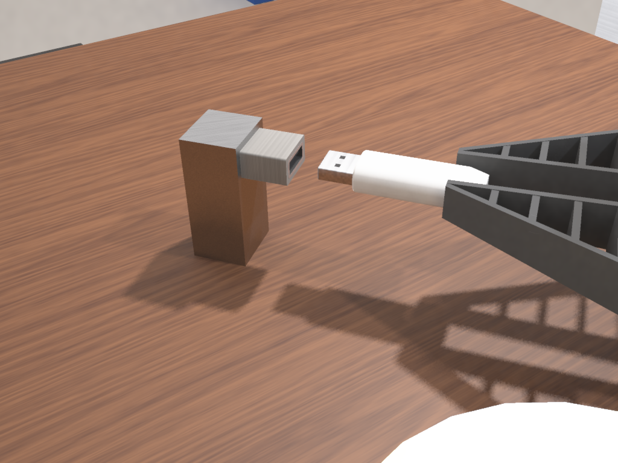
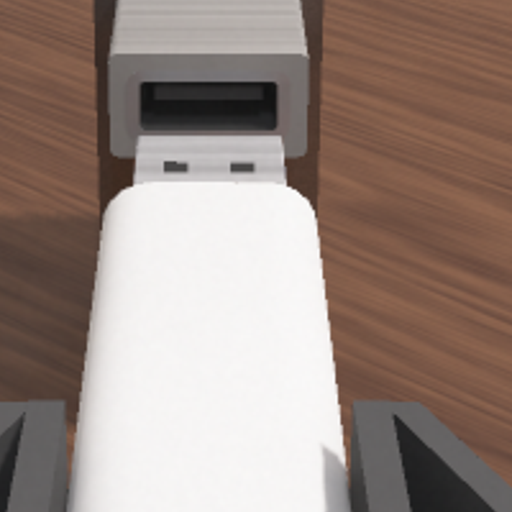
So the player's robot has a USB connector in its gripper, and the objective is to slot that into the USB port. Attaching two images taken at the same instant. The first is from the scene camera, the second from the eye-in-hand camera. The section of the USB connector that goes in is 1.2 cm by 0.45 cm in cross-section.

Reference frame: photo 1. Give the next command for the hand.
It's lined up and straight, so slide it straight in.
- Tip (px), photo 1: (323, 164)
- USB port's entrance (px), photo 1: (295, 159)
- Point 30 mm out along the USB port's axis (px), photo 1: (384, 174)
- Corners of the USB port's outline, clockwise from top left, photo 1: (301, 144), (302, 157), (289, 175), (289, 162)
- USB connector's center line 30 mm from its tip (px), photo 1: (413, 179)
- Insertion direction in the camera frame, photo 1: [-0.94, -0.18, 0.27]
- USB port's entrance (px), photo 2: (208, 106)
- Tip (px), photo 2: (209, 158)
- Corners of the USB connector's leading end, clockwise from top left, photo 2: (137, 133), (282, 134), (281, 182), (138, 181)
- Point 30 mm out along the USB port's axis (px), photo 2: (208, 296)
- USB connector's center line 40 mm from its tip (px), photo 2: (208, 486)
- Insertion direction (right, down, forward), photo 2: [0.00, -0.35, 0.94]
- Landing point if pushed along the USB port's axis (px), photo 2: (209, 106)
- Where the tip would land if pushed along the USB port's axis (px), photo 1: (295, 159)
